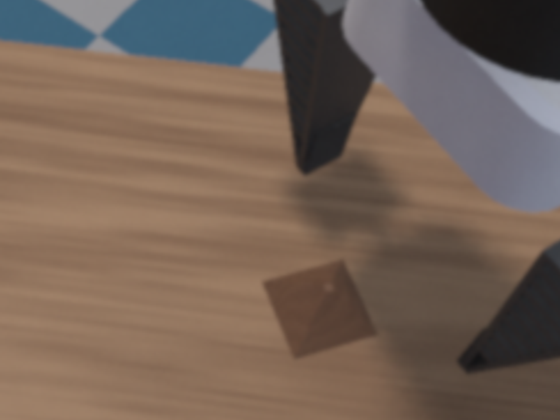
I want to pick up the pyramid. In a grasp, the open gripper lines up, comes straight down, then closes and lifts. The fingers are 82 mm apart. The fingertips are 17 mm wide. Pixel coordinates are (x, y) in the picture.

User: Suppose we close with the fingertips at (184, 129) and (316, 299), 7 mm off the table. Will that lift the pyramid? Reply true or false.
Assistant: false
